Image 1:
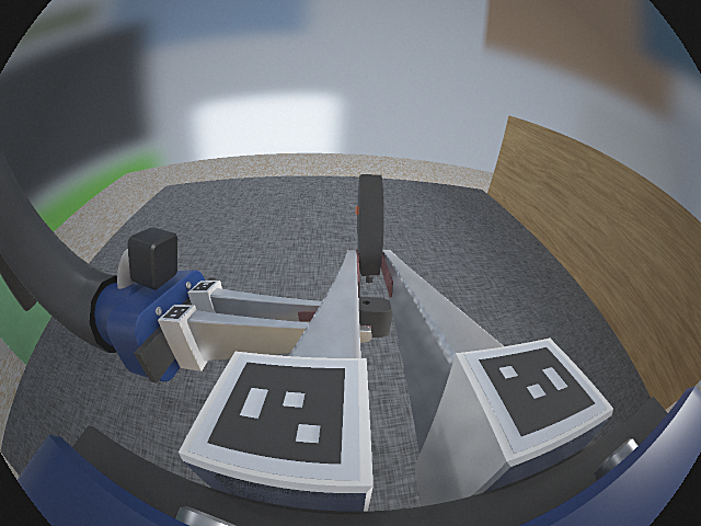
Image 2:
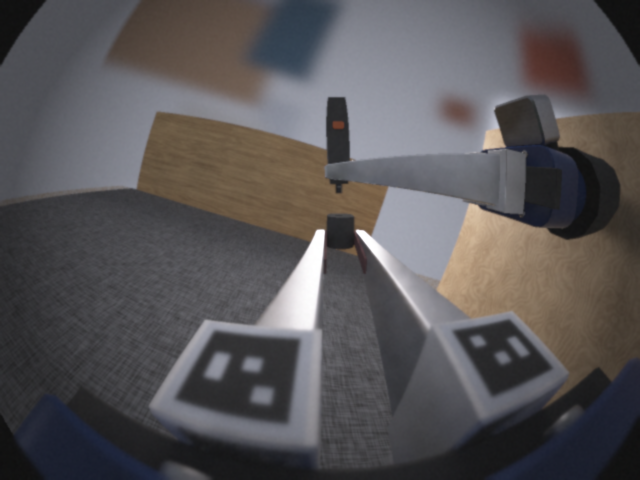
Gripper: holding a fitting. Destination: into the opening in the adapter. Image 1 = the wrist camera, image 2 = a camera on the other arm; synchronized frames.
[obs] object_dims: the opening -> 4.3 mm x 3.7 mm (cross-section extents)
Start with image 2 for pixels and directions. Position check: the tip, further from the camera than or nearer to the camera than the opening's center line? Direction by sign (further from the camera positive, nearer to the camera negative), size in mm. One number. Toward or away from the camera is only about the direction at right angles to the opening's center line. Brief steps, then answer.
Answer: Image 2: tip at (339,193), opening at (338,215)
Image 1: tip at (369,281), opening at (366,302)
Let g be the gap along the axis, d the offset away from image 2's camera, and s the offset to the right in image 2
s ≈ 0.0 mm
In image 2 it looks 11.7 mm out along the axis: 0.99 g + 0.1 d = 11.7
In image 1 it looks 0.2 mm across the axis (right is positive): 1.0 d + 0.07 s = 0.2
Solving: g = 11.8 mm, d = 0.2 mm
=> +0.2
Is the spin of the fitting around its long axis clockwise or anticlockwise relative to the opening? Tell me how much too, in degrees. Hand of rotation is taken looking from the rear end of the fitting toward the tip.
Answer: Hard to tell from this view: somewhere between 19° clockwise and 16° anticlockwise. I'd look again from closer, or from another side.
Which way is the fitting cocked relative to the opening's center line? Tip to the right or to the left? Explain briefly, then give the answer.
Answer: Tip at (339,193)
50 mm back along its center line: (335,100)
If it were straight, that would be at (338,102)
The difference has a component of 2.8 px to the left
At about 1.9 px/mm, that's 2.8 / 1.9 = 1.5 mm
Its rear end leans asin(1.5 / 50) = 2° that way, so its tip points to the right
=> right
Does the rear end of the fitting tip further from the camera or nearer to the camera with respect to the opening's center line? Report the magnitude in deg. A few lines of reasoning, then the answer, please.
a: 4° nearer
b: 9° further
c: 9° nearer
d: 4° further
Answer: If it were straight, the fitting would be seen about 90° from end-on
It's seen about 86° from end-on
Its rear end leans 90 - 86 = 4° nearer to the camera, so its tip points further from the camera
=> a
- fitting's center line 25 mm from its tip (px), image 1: (369,231)
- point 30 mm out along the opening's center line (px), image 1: (372,245)
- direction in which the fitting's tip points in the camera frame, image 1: [0.01, 0.94, 0.33]
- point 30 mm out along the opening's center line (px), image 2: (339,158)
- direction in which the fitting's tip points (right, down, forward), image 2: [0.03, 0.96, 0.28]
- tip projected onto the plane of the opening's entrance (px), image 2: (338,215)
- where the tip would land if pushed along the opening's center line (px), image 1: (366,302)
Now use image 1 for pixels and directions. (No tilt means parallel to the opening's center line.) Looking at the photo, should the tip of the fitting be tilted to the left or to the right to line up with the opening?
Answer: To the left.
